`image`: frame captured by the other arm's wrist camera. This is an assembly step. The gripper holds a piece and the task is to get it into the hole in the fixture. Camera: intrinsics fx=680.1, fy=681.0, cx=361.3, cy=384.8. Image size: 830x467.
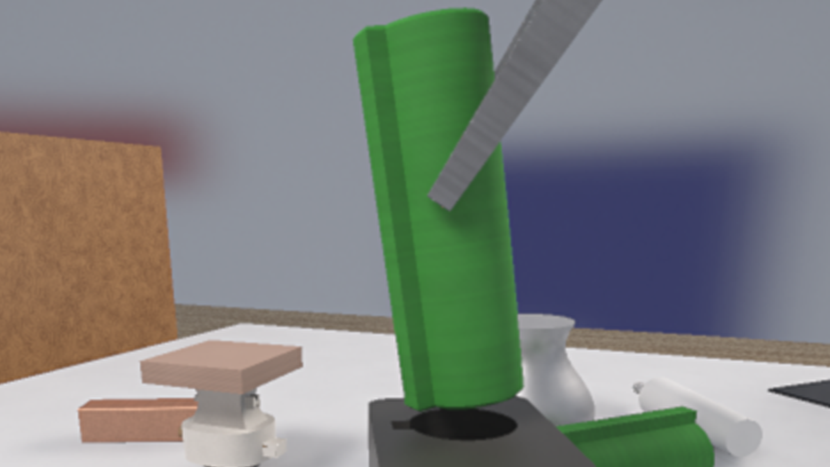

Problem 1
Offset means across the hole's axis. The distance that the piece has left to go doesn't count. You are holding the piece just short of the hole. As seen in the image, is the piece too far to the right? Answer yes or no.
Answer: Yes
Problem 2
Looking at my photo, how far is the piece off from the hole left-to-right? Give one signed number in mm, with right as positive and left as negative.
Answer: +2 mm
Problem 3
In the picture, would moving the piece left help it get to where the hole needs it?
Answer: Yes
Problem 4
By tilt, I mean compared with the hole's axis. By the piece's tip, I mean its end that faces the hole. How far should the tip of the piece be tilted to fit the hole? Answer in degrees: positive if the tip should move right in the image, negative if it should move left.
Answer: -8°
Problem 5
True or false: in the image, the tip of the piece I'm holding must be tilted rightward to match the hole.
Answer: False
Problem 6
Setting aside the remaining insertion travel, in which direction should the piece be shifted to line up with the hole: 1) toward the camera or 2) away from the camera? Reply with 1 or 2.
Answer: 1
